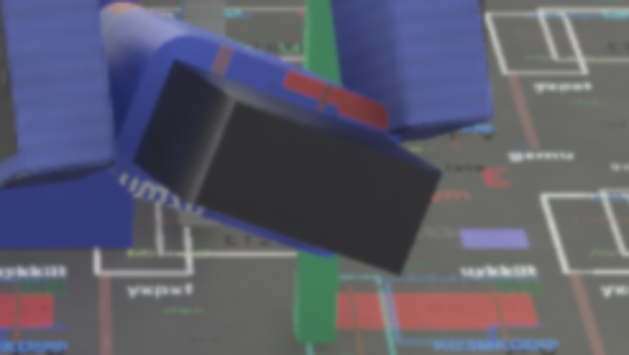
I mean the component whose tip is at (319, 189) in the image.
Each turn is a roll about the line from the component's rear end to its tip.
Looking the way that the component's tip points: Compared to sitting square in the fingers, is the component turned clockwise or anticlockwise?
anticlockwise
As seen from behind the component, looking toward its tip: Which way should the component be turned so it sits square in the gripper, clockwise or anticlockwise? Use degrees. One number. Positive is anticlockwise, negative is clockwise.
-26.4
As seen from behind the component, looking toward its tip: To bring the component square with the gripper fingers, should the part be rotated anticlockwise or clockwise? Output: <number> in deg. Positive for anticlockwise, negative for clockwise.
-26.4
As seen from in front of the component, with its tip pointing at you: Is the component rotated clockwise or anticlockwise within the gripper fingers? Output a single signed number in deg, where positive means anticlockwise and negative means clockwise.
-26.4
